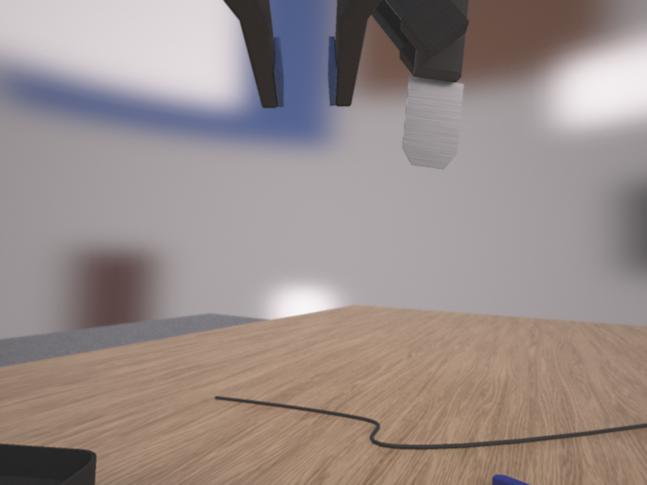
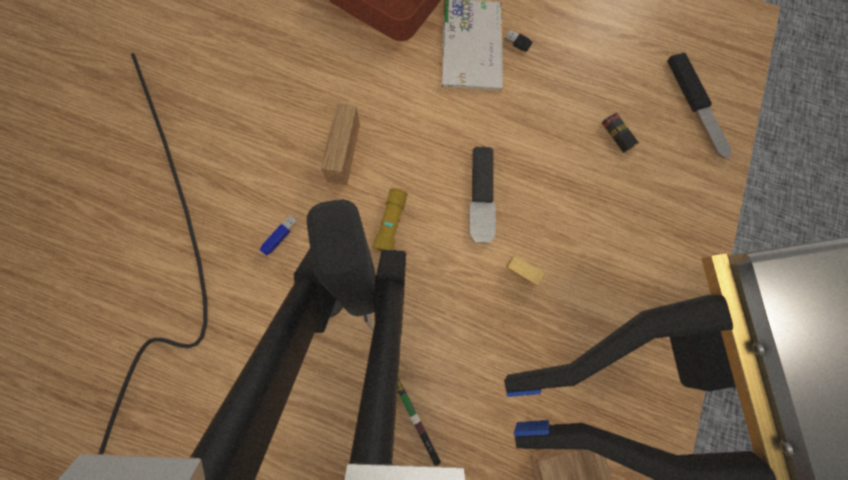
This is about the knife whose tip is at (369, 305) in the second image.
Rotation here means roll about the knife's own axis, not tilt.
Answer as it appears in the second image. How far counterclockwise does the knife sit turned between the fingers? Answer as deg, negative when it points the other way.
15
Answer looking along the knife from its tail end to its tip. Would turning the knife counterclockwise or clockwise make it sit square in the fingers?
clockwise
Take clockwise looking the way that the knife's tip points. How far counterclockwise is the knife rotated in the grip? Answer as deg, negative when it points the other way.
15
